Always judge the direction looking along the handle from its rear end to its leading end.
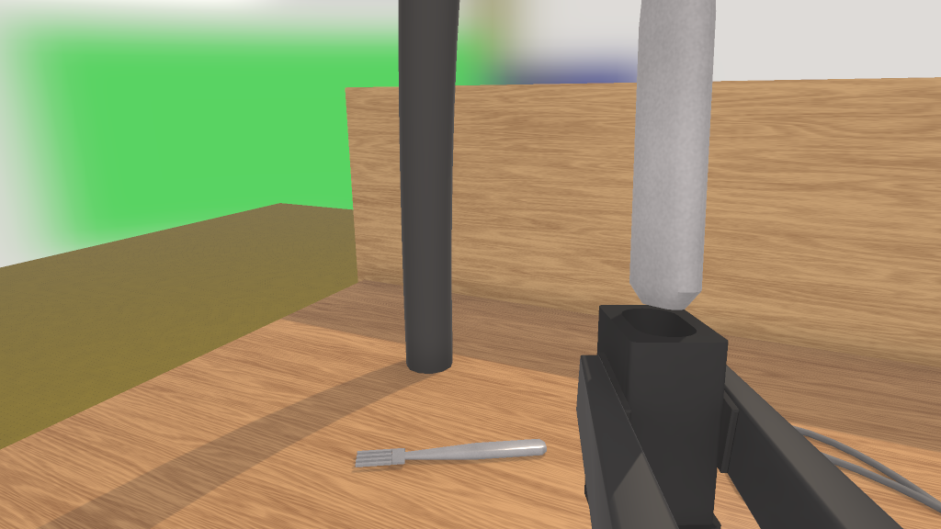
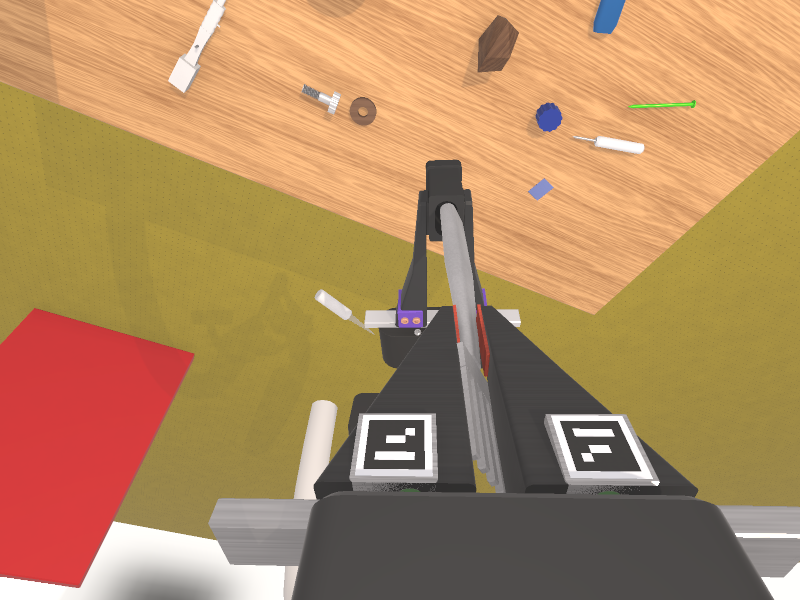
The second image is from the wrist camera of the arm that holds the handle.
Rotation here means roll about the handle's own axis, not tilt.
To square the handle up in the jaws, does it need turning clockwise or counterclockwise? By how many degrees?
clockwise, 27°
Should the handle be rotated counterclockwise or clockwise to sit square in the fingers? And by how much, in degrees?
clockwise, 27°
